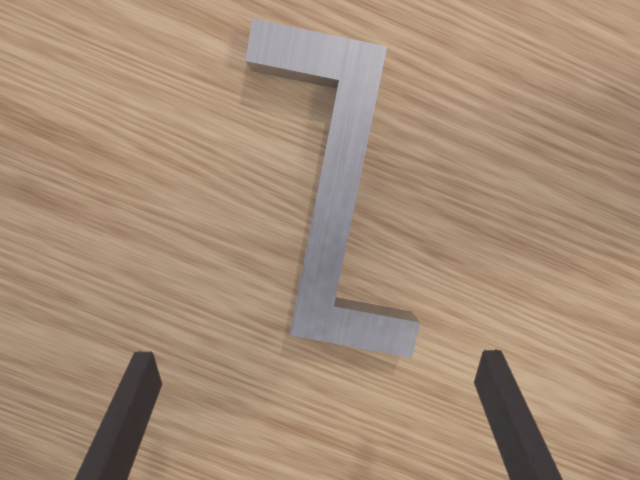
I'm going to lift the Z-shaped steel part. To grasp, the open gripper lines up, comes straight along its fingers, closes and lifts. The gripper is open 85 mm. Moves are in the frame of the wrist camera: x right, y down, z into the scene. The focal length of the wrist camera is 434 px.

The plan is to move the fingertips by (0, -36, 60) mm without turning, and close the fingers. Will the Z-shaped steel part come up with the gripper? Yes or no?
Yes

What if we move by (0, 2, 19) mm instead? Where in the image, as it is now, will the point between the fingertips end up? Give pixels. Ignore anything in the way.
(319, 355)
